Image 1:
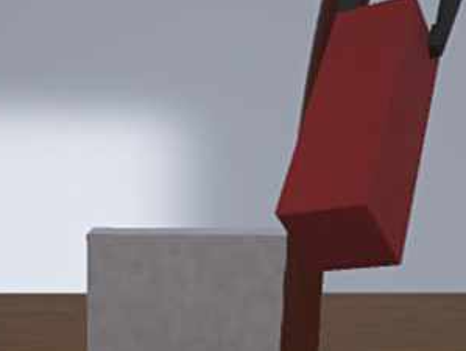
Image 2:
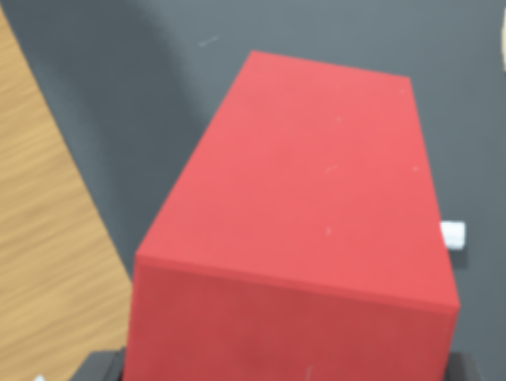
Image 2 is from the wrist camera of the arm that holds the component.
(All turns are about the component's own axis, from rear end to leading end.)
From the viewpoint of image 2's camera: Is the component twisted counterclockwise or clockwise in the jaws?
clockwise
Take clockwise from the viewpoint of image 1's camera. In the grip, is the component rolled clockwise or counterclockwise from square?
counterclockwise
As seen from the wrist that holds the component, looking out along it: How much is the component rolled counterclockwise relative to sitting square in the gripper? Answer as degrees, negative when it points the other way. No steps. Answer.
-9.8
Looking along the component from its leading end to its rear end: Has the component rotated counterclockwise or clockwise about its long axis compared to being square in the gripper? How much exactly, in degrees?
9.8° counterclockwise
